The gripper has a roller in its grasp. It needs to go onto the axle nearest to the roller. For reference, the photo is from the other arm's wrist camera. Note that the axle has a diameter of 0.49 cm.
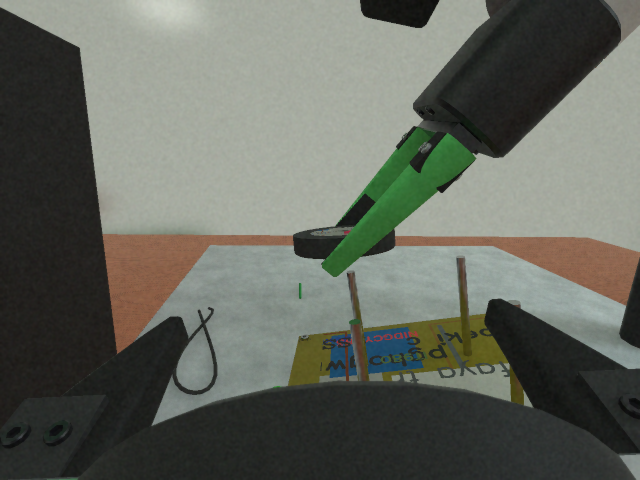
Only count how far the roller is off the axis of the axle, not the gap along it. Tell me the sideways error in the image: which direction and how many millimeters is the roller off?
Left, 1.5 mm
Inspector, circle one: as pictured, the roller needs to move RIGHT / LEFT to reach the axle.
Right
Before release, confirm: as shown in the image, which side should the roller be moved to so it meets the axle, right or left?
Right
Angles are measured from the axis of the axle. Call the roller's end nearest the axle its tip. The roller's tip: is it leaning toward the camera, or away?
toward
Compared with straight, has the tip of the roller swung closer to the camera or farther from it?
closer
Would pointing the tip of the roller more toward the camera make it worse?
Yes
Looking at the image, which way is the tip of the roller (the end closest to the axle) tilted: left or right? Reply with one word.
left
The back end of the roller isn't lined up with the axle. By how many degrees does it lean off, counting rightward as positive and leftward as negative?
+4°
